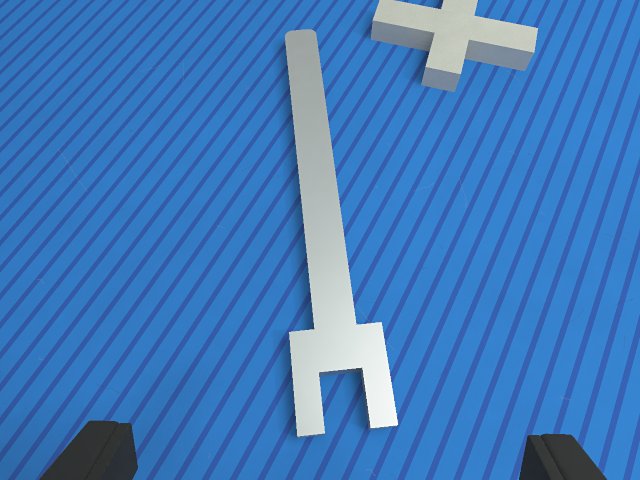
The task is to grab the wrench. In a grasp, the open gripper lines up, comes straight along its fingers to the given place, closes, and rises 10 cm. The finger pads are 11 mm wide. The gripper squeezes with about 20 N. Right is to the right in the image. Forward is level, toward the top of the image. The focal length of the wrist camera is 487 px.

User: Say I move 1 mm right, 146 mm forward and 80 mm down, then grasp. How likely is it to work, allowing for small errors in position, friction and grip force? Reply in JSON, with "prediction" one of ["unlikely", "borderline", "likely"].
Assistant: {"prediction": "unlikely"}
